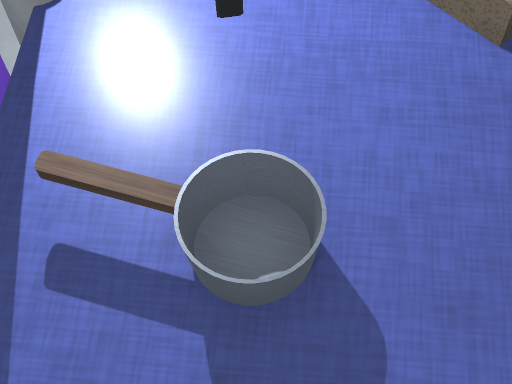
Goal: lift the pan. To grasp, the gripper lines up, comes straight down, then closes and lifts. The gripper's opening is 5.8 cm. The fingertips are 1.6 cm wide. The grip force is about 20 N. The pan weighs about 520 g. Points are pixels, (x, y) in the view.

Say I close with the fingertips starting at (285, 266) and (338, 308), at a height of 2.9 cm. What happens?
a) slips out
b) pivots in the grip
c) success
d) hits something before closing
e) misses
c
